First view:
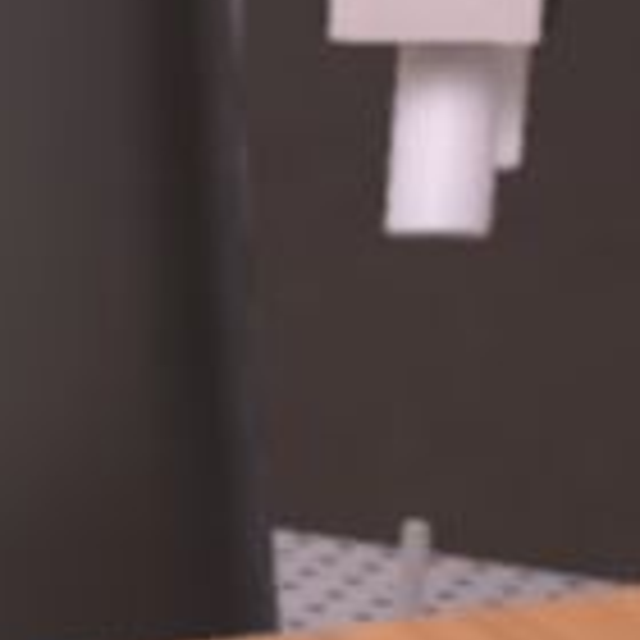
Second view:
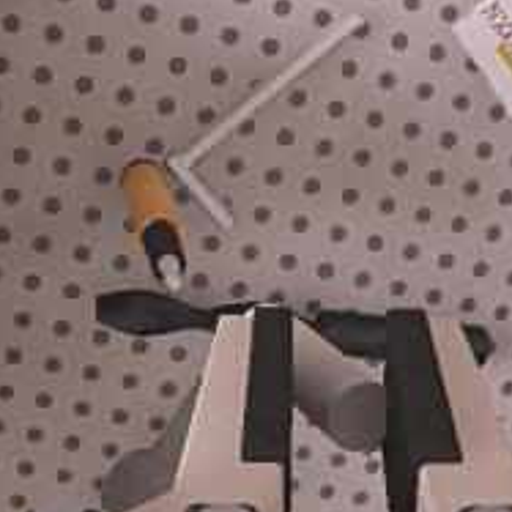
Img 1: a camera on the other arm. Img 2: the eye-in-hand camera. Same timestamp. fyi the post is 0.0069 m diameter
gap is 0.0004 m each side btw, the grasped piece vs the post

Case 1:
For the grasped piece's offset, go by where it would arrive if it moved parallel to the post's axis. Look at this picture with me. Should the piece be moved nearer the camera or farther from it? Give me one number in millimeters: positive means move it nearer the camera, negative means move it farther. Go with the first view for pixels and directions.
+11 mm

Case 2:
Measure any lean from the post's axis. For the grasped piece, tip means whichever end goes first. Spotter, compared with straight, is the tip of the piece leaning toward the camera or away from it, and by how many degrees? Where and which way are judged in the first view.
Toward the camera, 13°
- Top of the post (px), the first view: [415, 524]
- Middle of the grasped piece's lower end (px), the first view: [437, 234]
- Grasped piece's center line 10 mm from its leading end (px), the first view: [446, 125]
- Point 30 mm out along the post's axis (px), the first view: [440, 204]
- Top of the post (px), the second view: [174, 284]
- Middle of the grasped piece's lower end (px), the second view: [264, 333]
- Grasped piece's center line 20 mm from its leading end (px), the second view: [322, 383]
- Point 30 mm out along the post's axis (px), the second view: [196, 352]
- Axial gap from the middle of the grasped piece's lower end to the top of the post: 25 mm
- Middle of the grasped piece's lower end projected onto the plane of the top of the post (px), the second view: [238, 277]
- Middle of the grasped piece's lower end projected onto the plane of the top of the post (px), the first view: [416, 493]
